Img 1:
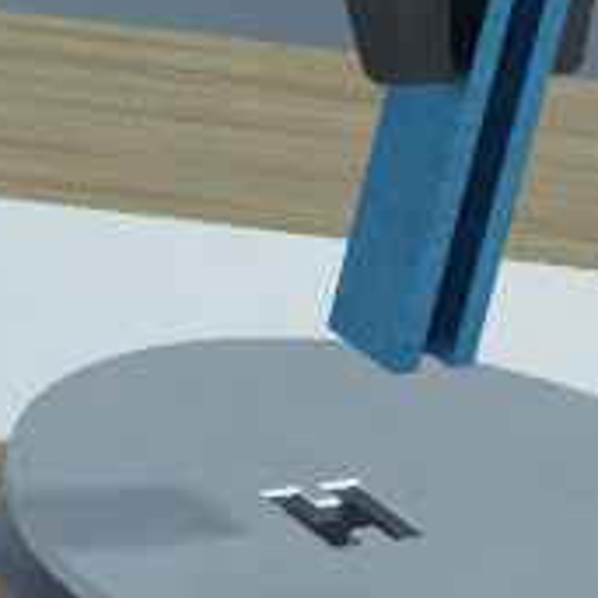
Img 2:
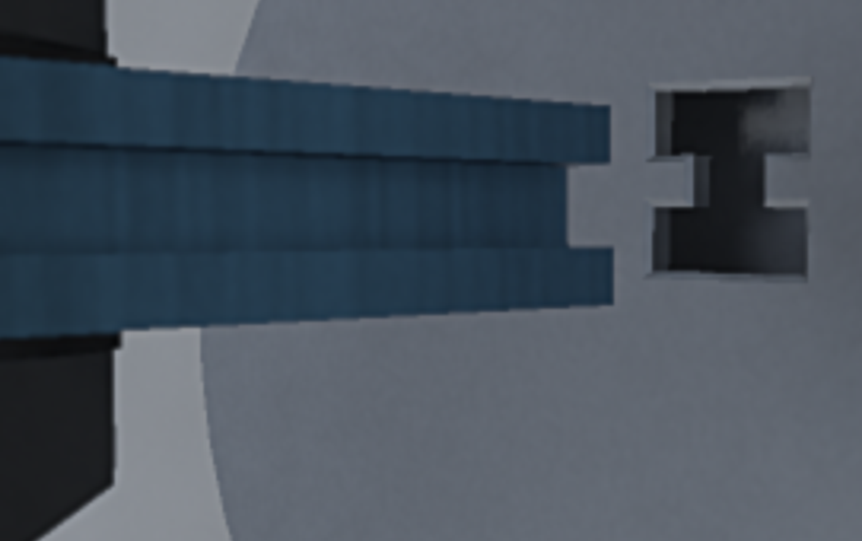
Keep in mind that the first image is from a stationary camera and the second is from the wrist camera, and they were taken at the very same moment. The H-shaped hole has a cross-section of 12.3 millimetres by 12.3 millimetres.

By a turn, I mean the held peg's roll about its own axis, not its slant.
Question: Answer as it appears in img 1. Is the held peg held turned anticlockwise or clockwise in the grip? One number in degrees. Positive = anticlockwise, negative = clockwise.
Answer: 0

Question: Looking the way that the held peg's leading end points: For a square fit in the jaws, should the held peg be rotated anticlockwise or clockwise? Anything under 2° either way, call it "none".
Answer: none
